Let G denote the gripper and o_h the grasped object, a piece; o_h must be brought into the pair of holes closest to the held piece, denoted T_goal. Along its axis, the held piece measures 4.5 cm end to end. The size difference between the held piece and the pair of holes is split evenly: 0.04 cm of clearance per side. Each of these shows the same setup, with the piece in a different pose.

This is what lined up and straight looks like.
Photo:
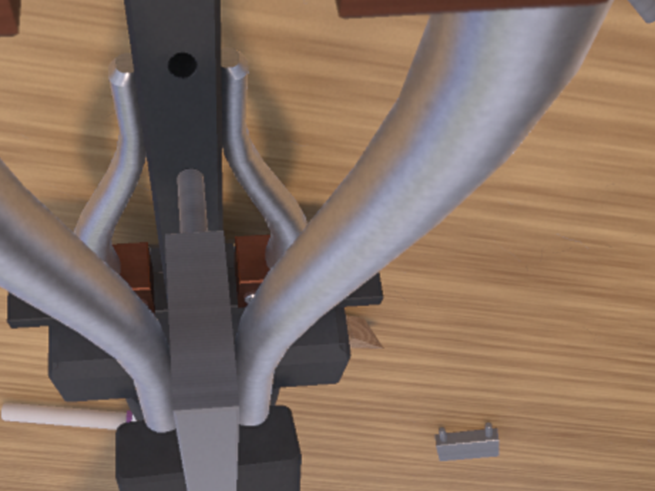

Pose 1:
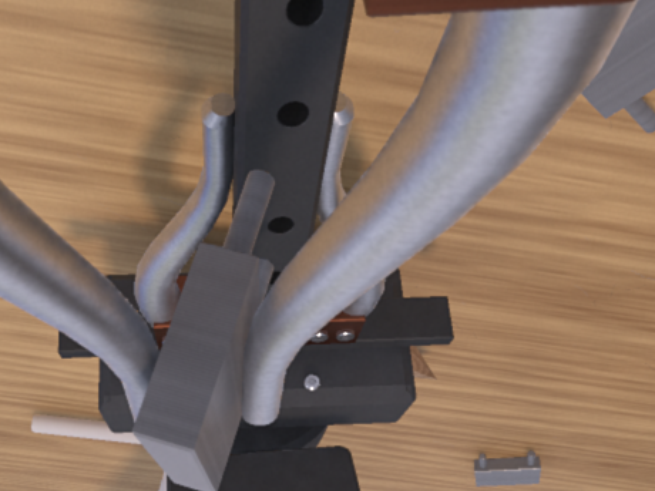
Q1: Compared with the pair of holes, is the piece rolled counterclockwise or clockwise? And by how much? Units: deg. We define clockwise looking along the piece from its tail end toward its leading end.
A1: Counterclockwise, 2 deg
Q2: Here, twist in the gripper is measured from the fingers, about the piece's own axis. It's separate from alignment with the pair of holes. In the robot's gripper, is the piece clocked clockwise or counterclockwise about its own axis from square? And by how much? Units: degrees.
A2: Counterclockwise, 5 deg
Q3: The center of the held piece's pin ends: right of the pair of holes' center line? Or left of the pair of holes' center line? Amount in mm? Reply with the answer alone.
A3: Left, 5 mm
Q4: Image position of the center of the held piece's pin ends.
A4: [263, 224]
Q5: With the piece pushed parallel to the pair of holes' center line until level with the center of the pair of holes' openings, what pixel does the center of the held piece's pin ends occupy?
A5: [259, 171]
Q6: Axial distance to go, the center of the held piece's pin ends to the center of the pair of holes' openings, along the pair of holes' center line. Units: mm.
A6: 12 mm
